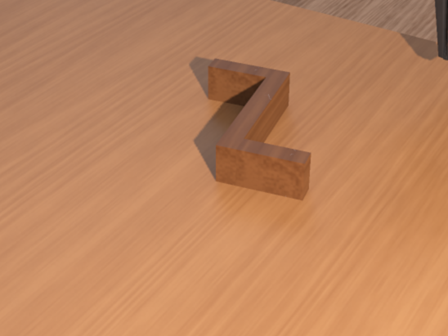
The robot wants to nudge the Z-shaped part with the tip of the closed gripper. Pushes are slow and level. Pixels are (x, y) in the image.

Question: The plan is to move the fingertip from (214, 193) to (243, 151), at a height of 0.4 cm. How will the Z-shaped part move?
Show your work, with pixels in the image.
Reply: In the image, it goes mostly up.
The center of mass is at (255, 123). Projected to the push's height, it's at (254, 135).
The push's line passes through the center of mass.
Pushing up, through the center of mass, slides it with almost no turn.
Answer: It slides along with almost no turn.
